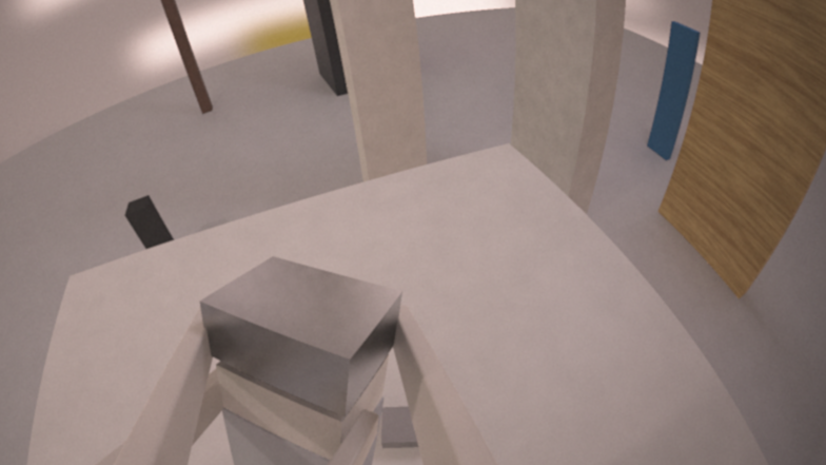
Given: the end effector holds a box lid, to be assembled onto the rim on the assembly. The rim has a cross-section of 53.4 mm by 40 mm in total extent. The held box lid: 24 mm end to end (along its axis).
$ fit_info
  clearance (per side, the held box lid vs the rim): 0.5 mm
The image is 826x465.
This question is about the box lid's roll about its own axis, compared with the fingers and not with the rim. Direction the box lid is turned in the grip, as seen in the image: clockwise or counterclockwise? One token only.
clockwise
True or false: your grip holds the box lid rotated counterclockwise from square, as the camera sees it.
False
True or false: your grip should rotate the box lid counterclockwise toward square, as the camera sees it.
True
